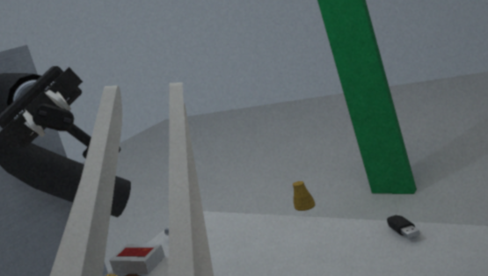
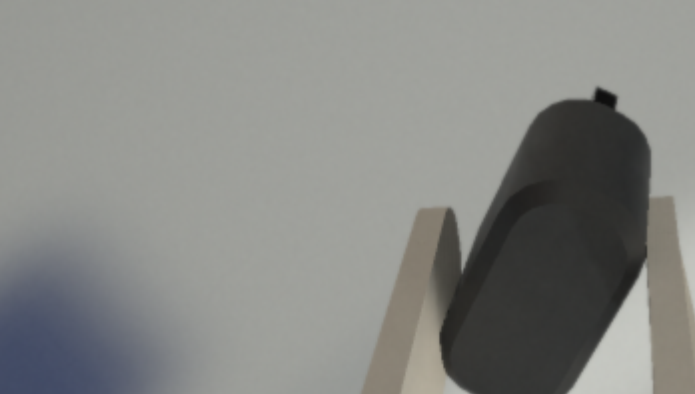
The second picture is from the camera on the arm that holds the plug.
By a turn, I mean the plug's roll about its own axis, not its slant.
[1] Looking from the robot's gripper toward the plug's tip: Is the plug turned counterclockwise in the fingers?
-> no

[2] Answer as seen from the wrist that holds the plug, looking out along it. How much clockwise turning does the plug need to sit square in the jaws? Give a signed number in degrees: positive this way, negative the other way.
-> -29.4

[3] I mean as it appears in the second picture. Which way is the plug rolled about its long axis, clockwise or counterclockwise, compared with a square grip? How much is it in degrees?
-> clockwise, 29.4 degrees

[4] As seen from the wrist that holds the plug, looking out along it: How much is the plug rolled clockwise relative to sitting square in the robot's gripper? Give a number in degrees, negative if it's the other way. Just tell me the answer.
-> 29.4
